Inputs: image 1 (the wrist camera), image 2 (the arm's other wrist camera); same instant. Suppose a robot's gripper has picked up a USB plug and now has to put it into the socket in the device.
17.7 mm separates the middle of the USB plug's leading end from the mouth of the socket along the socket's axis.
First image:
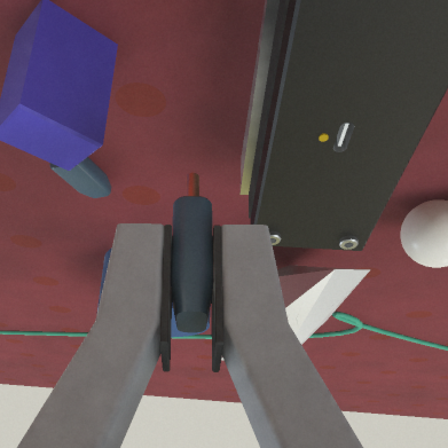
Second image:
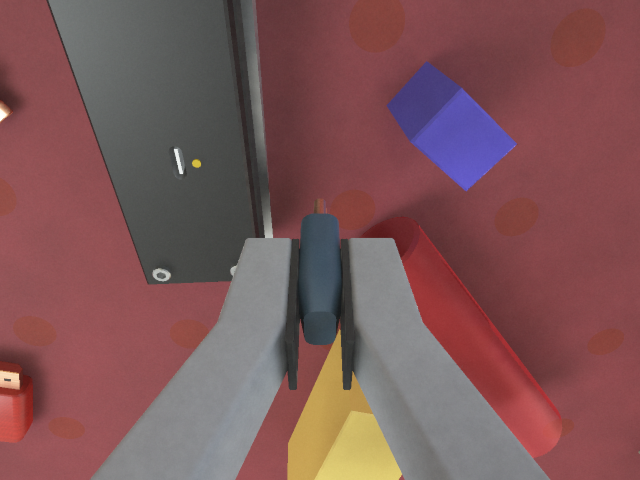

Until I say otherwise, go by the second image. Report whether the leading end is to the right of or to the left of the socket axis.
right
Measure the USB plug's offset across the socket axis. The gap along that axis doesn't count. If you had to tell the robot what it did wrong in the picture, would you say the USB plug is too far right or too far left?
I'd say it's too far right.
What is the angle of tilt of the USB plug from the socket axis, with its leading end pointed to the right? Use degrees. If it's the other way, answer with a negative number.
3
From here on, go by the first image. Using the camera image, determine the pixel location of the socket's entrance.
(343, 137)
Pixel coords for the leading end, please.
(192, 185)
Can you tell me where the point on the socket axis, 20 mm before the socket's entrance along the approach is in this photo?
(351, 211)
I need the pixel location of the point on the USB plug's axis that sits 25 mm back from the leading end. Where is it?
(191, 297)
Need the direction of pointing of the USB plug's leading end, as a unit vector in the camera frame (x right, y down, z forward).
[0.01, -0.86, 0.51]
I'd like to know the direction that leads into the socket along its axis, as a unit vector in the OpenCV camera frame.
[0.07, -0.86, 0.51]
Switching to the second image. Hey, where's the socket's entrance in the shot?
(177, 163)
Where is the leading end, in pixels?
(319, 214)
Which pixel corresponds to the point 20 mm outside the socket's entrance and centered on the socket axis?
(160, 217)
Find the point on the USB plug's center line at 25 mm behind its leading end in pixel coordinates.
(319, 306)
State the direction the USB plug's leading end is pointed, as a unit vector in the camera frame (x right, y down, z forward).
[0.00, -0.66, 0.76]
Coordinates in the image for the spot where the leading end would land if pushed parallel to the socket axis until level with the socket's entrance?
(315, 168)
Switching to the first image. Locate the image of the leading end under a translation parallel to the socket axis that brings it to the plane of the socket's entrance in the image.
(197, 122)
